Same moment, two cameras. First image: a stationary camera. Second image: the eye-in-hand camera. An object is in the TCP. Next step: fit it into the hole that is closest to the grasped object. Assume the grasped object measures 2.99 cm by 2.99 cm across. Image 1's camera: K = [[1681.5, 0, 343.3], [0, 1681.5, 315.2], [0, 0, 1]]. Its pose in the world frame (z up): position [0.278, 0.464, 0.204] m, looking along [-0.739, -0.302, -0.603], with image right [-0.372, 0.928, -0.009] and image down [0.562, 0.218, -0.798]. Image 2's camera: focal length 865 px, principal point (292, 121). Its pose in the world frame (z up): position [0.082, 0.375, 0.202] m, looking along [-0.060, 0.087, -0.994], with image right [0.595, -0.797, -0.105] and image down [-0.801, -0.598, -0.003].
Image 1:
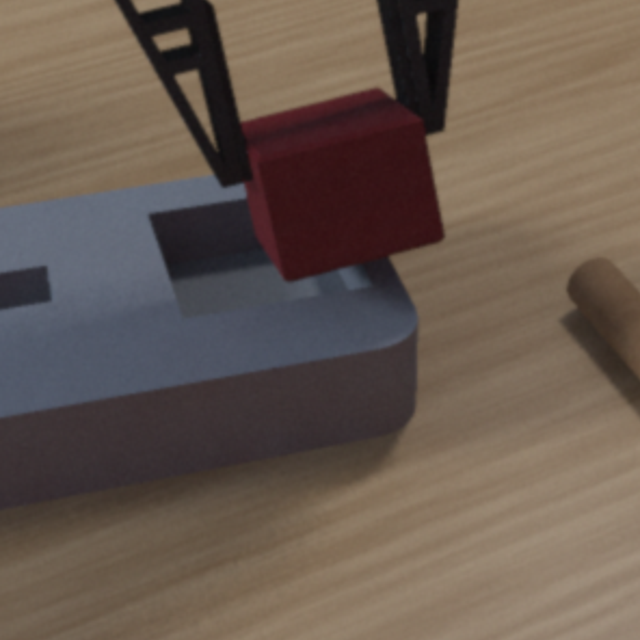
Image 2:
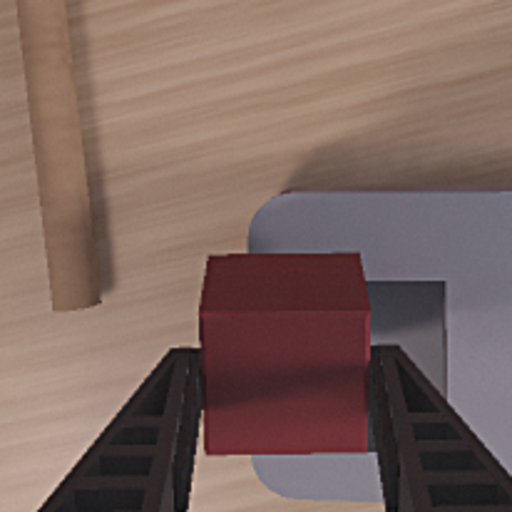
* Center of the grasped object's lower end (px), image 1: (348, 241)
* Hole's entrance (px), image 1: (256, 248)
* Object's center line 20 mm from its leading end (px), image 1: (326, 139)
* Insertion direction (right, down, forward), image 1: [0.01, 0.80, 0.60]
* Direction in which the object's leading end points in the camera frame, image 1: [0.20, 0.92, 0.35]
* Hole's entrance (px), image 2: (360, 366)
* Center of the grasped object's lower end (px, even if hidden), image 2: (284, 317)
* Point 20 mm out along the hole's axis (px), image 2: (357, 396)
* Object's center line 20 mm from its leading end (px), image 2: (285, 375)
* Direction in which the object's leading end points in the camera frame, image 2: [-0.01, -0.31, 0.95]
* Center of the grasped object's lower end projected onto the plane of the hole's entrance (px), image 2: (288, 311)
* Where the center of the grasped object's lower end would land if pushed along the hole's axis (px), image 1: (348, 268)
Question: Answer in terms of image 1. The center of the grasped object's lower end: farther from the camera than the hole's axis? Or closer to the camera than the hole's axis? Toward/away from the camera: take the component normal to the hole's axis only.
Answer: Closer
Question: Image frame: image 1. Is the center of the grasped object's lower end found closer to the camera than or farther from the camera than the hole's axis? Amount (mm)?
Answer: Closer, 7.5 mm
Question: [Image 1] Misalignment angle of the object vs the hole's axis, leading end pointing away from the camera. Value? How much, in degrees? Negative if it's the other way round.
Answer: -17
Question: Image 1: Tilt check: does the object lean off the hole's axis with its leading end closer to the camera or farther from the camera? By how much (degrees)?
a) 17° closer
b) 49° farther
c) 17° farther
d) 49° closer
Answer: a
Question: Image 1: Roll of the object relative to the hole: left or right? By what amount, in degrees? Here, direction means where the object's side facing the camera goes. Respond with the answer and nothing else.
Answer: Left, 1°
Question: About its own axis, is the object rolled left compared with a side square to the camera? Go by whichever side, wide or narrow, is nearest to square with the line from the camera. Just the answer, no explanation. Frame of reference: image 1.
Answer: No
